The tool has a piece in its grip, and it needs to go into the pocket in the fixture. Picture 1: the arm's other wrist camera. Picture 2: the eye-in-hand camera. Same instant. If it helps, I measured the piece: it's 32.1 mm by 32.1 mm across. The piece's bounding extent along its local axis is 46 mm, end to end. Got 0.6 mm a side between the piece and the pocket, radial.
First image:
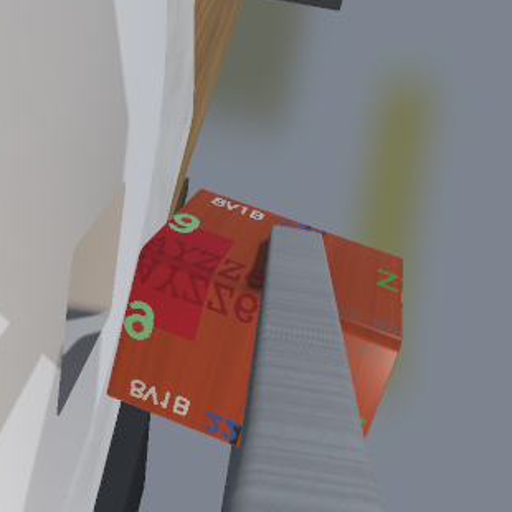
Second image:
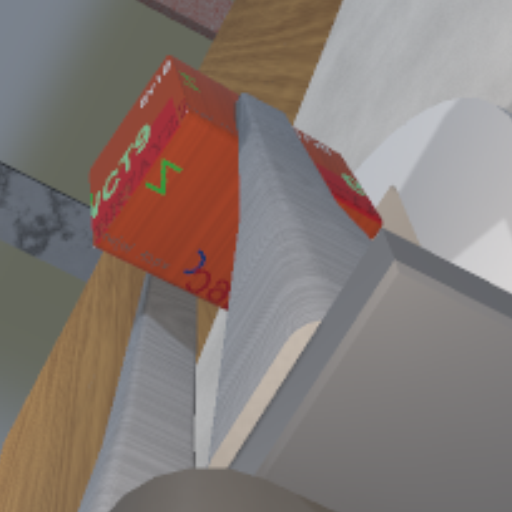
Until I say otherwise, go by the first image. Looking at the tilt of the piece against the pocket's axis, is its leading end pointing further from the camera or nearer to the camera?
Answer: Further
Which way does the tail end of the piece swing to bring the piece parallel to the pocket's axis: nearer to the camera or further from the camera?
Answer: Further
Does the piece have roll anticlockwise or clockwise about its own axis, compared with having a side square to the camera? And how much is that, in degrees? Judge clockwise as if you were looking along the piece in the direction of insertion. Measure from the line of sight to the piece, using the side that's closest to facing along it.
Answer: 35° anticlockwise
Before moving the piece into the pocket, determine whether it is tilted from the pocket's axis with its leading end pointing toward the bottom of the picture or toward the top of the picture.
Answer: Up
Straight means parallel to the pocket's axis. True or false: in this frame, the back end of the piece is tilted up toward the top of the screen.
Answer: False
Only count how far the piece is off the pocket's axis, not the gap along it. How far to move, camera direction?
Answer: 4.0 mm toward the camera.
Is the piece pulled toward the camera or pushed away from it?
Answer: pushed
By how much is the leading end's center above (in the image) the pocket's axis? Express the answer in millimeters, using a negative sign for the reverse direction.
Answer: 2.6
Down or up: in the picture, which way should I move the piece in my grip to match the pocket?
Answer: down
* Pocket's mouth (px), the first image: [95, 287]
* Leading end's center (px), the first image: [158, 282]
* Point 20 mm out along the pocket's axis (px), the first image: [197, 302]
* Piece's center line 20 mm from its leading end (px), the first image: [250, 316]
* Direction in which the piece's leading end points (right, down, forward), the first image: [-0.94, -0.31, 0.11]
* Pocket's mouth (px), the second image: [364, 276]
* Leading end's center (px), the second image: [316, 242]
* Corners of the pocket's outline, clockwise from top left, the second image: [393, 181], [422, 250], [332, 384], [318, 297]
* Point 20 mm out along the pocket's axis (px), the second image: [282, 234]
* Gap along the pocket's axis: 11.3 mm
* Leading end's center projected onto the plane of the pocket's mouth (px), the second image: [361, 266]
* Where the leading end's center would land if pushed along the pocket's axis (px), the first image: [102, 274]
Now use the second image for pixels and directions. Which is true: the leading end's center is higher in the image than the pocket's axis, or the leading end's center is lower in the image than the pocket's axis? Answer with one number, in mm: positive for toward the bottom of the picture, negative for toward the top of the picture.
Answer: -1.7
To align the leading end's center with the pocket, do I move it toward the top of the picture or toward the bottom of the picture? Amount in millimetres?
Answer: 1.7 mm down
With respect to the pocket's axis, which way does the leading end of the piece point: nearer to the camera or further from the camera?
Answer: Further
